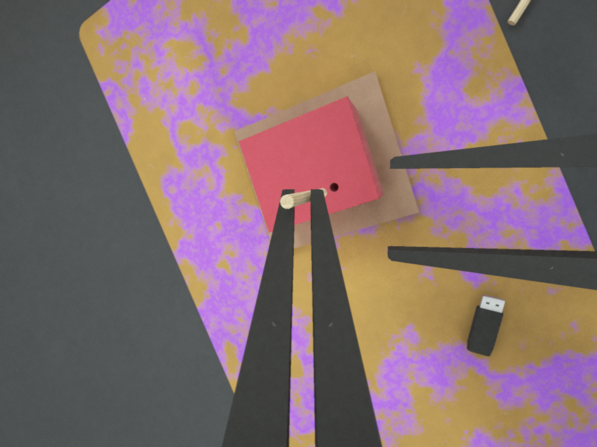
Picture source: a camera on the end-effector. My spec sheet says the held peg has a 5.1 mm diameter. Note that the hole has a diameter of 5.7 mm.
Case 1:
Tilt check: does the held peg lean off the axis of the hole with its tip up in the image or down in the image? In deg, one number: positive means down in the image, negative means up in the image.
0.3
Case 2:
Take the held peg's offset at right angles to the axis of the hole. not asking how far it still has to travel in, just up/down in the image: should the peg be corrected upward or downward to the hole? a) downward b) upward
b
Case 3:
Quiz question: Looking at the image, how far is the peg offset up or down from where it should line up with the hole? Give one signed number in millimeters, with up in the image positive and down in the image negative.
-2.2 mm
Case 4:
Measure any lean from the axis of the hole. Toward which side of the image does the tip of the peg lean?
Left
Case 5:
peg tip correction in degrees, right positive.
2.3
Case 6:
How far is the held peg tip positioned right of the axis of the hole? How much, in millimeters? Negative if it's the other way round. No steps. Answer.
-1.3
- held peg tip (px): x=322, y=192
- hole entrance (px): x=334, y=187
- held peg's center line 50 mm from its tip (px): x=301, y=198
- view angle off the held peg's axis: 10.8°
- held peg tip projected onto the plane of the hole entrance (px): x=331, y=190
